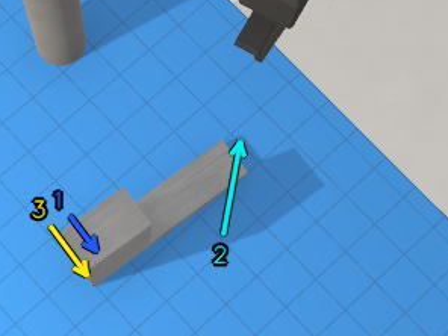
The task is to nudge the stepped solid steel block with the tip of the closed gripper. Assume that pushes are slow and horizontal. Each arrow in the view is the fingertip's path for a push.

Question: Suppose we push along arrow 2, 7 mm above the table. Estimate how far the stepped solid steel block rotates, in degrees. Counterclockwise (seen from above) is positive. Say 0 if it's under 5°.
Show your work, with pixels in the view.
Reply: The push goes from (223, 233) to (240, 142).
In the view, it goes mostly up.
The center of mass is at (123, 230). Projected to the push's height, it's at (124, 236).
The push's line passes right of the center of mass.
Pushing up, right of the center of mass, turns it counterclockwise.
Answer: 10
